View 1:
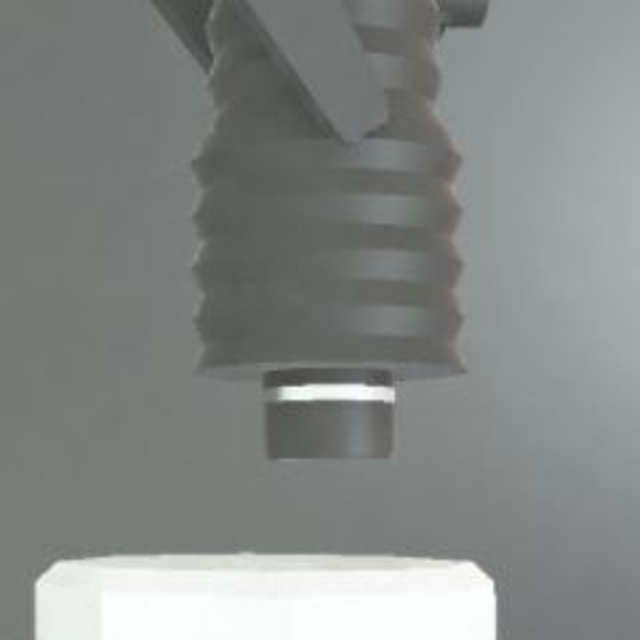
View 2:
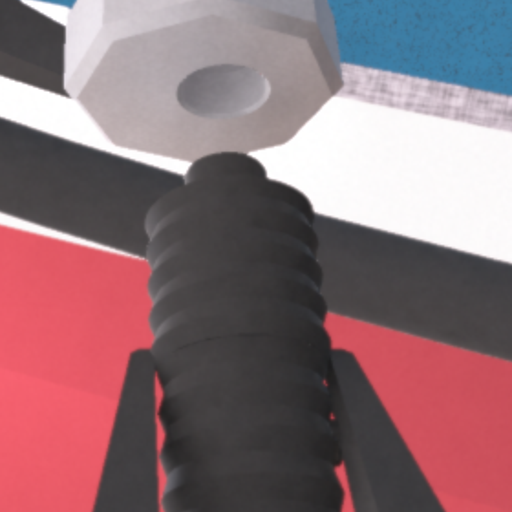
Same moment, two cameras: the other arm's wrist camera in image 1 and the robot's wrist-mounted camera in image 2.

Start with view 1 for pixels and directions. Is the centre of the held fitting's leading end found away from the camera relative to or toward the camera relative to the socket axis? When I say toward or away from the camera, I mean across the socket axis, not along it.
away
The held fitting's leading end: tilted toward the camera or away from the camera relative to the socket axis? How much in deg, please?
toward, 0.7 degrees
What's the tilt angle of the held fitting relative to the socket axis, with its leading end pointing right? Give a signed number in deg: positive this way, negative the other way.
0.0
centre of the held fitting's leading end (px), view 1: (329, 460)
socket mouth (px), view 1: (251, 560)
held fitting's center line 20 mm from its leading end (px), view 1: (326, 263)
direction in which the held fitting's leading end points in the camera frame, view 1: [0.00, 0.99, -0.12]
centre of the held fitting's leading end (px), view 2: (225, 173)
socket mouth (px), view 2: (223, 92)
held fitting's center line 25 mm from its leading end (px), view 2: (237, 319)
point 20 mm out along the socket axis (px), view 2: (231, 202)
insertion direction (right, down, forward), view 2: [-0.01, -0.82, 0.57]
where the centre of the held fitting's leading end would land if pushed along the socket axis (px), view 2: (221, 121)
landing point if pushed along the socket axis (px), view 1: (330, 560)
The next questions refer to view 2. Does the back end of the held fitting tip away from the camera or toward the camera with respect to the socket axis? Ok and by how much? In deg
away, 0.2 degrees
